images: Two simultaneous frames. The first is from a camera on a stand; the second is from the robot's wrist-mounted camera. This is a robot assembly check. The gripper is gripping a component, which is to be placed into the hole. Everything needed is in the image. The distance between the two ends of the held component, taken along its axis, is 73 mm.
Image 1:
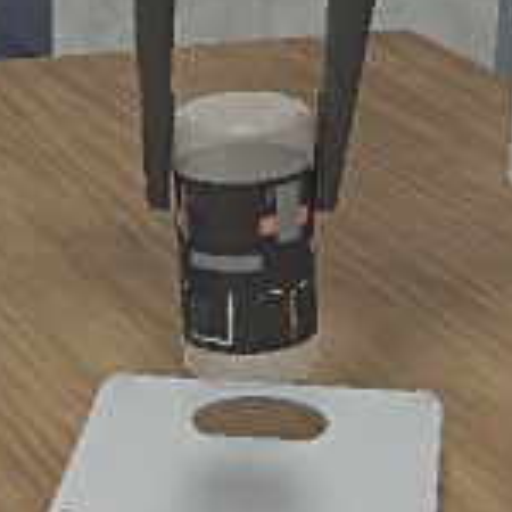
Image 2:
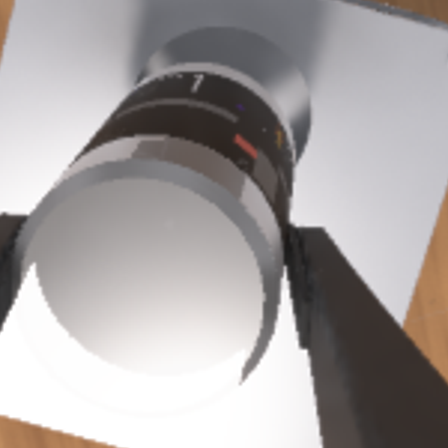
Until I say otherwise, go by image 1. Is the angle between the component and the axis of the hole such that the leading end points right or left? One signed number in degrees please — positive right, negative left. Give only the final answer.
4
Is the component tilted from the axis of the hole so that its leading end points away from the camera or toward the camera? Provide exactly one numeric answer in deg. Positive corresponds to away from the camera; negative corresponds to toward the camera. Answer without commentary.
1
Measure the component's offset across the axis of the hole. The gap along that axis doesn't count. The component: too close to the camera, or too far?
Too close
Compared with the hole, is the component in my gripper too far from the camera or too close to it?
It's too close to the camera.
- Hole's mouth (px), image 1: (260, 421)
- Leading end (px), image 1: (252, 367)
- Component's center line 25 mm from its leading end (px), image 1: (247, 281)
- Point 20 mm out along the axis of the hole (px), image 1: (262, 353)
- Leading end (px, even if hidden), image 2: (201, 152)
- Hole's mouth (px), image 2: (220, 116)
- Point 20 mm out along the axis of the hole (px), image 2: (218, 140)
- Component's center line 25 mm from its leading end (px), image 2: (185, 190)
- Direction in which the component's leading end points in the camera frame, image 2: [0.13, -0.18, 0.98]
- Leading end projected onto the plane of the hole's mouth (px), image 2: (204, 131)
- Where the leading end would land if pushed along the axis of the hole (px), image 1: (250, 426)
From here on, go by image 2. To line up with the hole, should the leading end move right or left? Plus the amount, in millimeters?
Right, 3.4 mm
